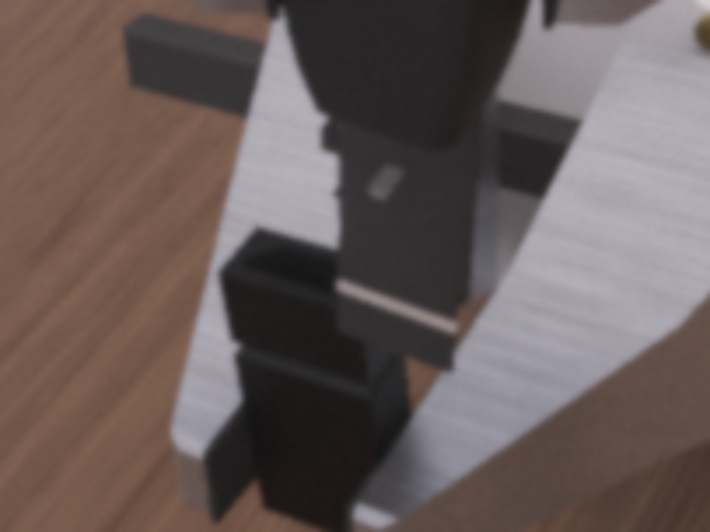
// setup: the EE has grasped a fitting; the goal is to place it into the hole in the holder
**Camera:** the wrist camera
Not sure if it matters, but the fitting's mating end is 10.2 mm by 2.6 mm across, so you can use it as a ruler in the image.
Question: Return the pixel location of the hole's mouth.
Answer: (306, 269)
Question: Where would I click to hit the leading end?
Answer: (401, 342)
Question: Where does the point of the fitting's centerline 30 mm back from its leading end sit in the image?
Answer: (410, 40)
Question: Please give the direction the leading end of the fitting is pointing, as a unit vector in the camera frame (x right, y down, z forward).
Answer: [-0.03, 0.80, 0.60]
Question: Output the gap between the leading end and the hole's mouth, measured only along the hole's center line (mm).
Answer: 1.2 mm
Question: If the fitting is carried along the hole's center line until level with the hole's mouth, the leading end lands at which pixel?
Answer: (402, 353)
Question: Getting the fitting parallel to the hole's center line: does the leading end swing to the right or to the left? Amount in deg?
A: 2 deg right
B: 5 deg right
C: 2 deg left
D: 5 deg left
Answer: B
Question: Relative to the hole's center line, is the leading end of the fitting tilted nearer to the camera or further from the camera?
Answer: further
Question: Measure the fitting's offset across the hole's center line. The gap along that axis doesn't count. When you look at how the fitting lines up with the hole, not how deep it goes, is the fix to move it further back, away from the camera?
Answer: Yes
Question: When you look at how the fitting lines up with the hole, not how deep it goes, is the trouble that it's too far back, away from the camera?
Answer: No
